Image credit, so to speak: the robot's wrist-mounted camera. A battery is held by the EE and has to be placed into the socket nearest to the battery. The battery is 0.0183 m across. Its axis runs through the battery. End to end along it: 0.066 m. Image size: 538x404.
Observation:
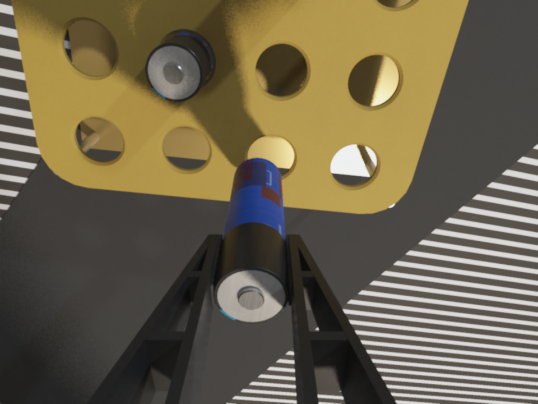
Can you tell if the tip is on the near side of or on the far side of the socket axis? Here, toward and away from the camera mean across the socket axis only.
Far side
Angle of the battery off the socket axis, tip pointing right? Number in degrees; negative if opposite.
0.0
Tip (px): (257, 179)
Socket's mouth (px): (270, 159)
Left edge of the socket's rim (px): (247, 158)
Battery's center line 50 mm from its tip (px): (253, 259)
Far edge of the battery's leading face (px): (257, 200)
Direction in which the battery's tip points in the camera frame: [0.00, -0.49, 0.87]
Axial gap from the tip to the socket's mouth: 14 mm
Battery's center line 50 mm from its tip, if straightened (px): (253, 259)
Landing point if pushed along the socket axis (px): (258, 164)
